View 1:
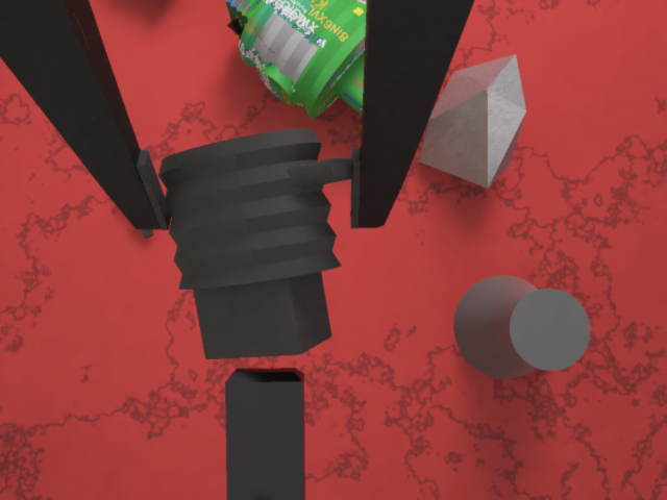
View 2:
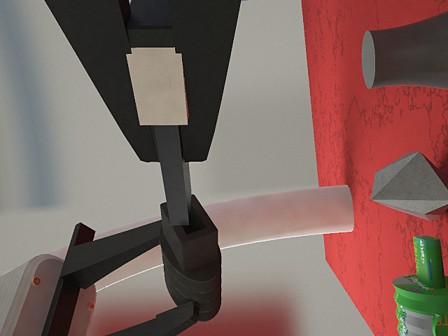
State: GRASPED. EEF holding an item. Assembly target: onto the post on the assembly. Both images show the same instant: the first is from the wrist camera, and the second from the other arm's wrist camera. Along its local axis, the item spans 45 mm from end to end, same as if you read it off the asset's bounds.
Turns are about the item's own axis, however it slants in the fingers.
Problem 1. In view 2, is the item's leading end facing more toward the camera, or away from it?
Toward

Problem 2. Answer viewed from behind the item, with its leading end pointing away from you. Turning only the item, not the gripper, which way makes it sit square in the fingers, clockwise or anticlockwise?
Anticlockwise

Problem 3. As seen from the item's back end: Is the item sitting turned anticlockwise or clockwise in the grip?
Clockwise

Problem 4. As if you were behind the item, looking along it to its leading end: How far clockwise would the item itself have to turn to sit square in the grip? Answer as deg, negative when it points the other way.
-26

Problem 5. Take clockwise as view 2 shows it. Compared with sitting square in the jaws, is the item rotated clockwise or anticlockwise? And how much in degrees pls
Anticlockwise, 26°
